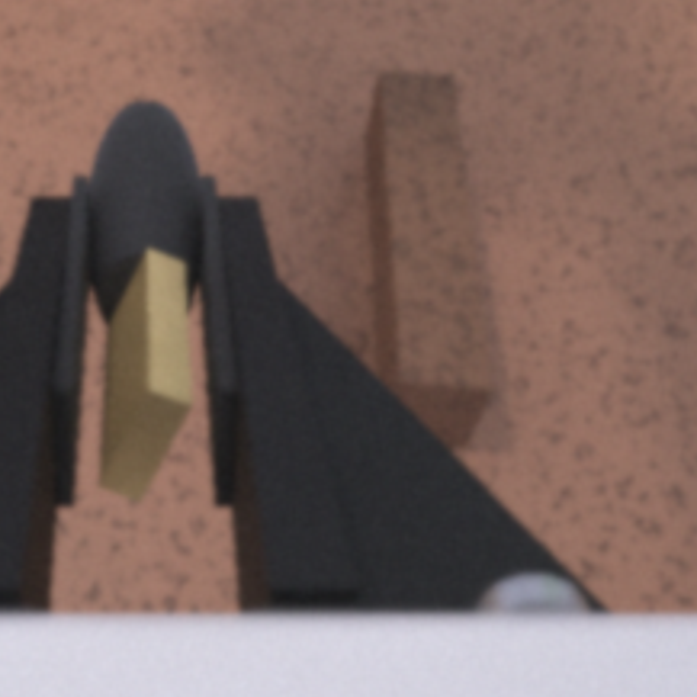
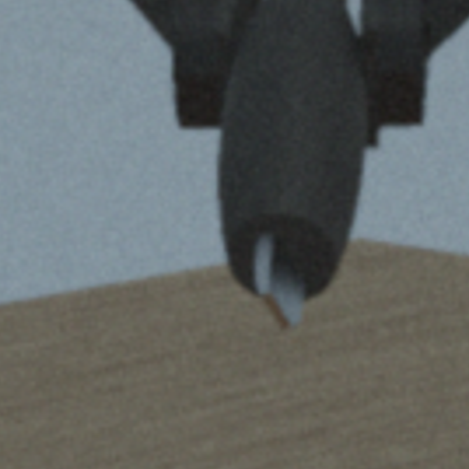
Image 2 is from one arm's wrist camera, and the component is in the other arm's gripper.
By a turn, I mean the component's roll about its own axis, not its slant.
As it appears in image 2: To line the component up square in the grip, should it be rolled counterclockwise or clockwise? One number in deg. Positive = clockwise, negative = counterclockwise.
24
